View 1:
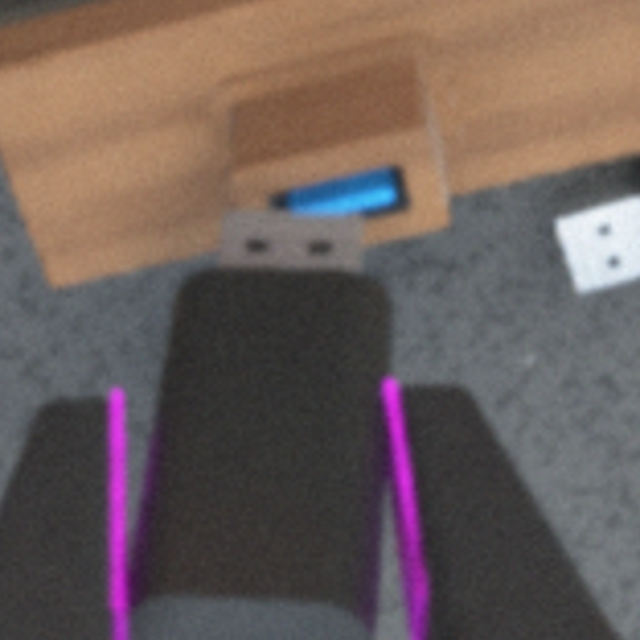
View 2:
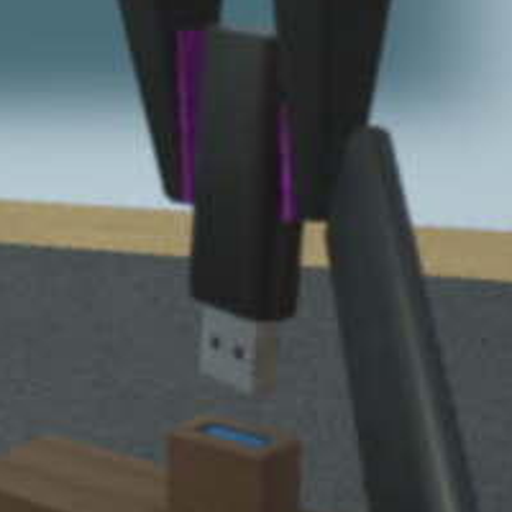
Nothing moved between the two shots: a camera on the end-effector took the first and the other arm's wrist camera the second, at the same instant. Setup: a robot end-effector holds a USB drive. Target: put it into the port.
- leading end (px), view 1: (292, 232)
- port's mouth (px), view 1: (339, 202)
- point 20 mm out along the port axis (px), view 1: (343, 330)
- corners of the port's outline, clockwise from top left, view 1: (265, 195), (401, 162), (413, 210), (279, 241)
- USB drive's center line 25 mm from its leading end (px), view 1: (272, 409)
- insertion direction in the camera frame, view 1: [0.06, -0.65, 0.75]
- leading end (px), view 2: (235, 381)
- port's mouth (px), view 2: (233, 433)
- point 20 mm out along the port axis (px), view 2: (234, 307)
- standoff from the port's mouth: 10 mm
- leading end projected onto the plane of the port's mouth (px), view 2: (235, 445)
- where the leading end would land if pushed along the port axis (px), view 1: (292, 170)
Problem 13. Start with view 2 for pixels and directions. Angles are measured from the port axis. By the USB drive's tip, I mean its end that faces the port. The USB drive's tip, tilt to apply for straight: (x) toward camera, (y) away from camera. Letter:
x
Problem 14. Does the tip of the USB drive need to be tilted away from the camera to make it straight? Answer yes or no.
no
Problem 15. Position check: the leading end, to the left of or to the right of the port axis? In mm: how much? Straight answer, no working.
0 mm
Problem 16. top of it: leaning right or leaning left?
right
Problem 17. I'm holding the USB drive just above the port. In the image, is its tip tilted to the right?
No
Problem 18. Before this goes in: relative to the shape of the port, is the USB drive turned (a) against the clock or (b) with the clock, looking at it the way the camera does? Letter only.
b
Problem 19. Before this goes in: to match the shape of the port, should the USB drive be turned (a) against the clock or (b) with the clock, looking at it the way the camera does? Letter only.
a
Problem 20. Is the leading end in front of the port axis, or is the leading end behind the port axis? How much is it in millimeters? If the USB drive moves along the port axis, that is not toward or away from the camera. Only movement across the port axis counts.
5 mm in front
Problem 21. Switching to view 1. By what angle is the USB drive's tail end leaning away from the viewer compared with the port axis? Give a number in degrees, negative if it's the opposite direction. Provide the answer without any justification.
+0.8
